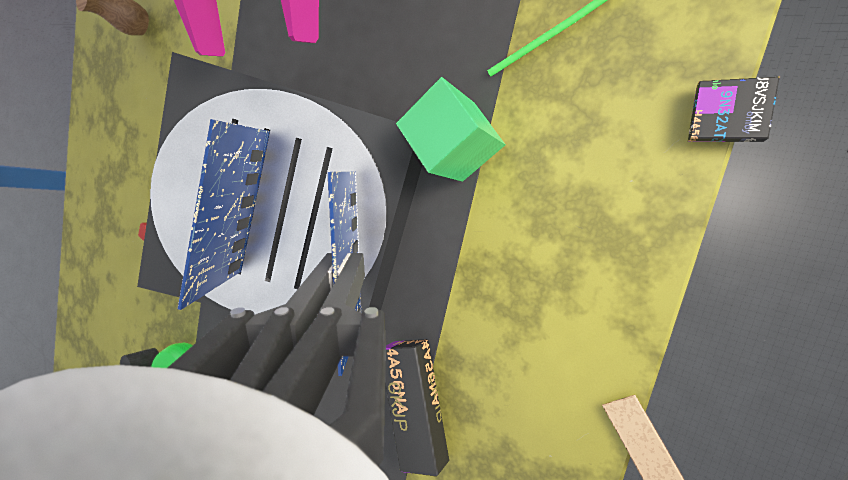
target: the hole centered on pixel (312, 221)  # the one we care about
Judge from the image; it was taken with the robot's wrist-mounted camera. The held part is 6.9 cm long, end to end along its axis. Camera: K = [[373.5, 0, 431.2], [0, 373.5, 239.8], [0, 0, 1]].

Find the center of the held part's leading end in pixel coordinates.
(357, 247)
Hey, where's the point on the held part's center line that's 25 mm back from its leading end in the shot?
(351, 256)
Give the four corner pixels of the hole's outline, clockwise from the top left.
(326, 147), (332, 148), (299, 289), (293, 288)
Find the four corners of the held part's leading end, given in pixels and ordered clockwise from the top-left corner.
(353, 175), (355, 175), (361, 315), (359, 315)
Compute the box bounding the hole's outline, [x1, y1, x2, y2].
[293, 147, 332, 289]
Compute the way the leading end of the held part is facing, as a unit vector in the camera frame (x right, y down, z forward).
[-0.05, -0.19, 0.98]
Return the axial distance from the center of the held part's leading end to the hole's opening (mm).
11.8
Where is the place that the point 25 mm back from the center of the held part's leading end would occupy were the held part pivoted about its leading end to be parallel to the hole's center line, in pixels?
(350, 257)
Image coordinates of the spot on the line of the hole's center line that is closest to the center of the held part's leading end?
(307, 224)
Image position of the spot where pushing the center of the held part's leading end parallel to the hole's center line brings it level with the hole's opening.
(360, 243)
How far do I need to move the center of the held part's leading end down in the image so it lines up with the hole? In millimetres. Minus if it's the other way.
-15.1
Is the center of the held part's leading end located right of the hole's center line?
yes
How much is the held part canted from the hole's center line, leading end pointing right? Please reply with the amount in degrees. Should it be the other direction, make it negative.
0
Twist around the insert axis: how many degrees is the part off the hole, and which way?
17°, counterclockwise
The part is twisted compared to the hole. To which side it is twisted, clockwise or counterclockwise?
Counterclockwise
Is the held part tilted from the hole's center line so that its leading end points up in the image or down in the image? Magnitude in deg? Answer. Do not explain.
1° down
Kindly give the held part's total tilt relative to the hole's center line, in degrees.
1
